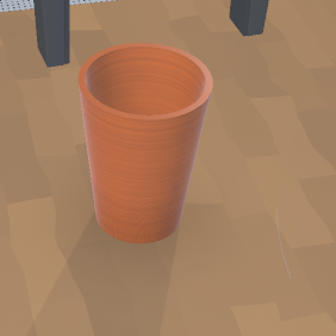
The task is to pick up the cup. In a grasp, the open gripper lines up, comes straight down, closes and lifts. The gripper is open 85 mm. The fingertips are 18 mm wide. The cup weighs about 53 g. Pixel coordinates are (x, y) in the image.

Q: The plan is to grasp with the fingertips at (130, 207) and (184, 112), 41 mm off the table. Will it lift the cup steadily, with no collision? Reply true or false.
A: true
